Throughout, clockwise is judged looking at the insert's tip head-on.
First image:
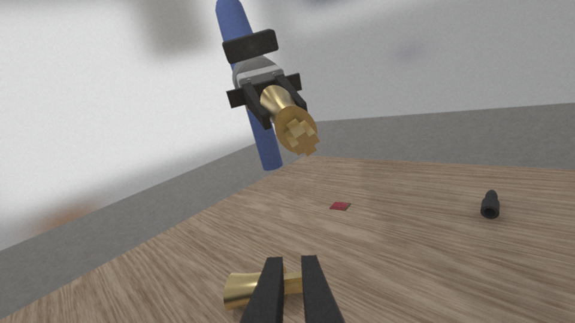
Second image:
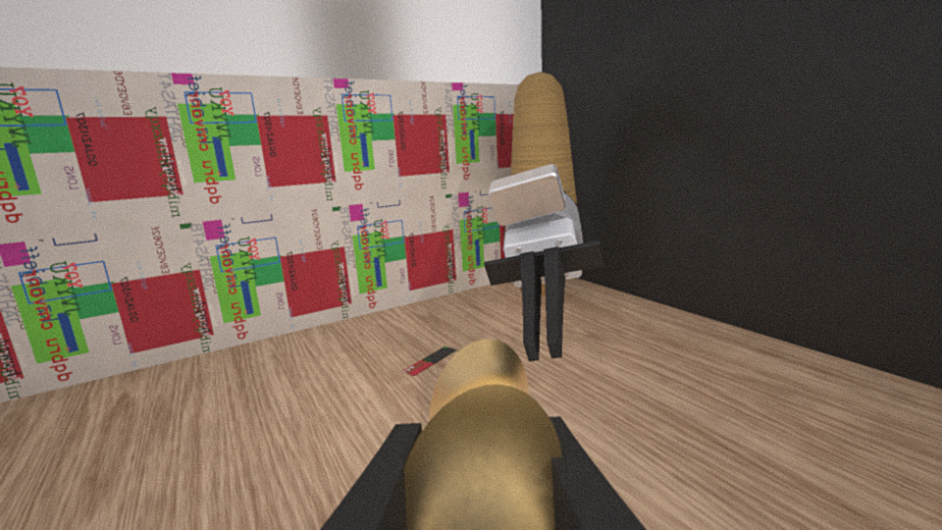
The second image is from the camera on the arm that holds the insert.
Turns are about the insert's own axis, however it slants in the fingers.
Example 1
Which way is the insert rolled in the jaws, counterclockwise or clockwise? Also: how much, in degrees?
counterclockwise, 20°
